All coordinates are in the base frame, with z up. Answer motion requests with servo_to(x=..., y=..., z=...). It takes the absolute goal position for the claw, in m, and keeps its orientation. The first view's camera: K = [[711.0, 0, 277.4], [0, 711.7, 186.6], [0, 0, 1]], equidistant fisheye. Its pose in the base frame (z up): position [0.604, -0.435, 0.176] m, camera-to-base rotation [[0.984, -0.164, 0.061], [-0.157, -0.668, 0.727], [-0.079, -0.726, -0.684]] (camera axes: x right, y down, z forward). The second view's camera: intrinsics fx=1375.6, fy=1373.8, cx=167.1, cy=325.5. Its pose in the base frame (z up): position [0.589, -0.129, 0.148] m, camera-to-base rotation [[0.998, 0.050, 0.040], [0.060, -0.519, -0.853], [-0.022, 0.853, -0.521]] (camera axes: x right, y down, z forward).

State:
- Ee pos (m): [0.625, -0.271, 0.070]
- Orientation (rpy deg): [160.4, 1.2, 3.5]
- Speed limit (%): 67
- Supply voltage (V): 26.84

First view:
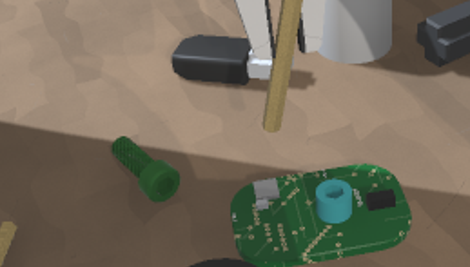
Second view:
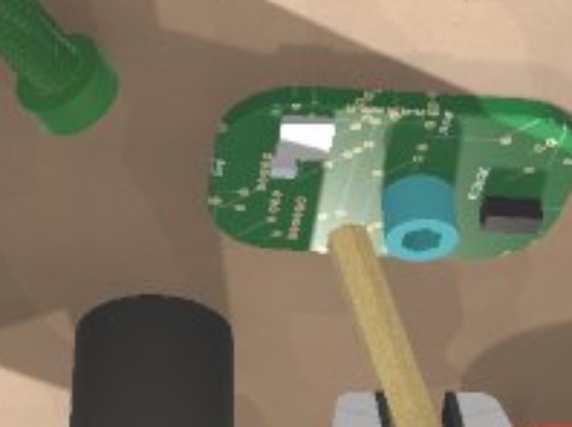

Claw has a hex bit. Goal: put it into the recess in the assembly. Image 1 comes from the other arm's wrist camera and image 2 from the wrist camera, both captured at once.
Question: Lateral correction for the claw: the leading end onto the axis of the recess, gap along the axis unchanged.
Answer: servo_to(x=0.640, y=-0.289, z=0.070)
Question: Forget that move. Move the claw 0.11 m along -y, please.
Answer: servo_to(x=0.625, y=-0.381, z=0.070)
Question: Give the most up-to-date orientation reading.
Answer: [160.4, 1.2, 3.5]
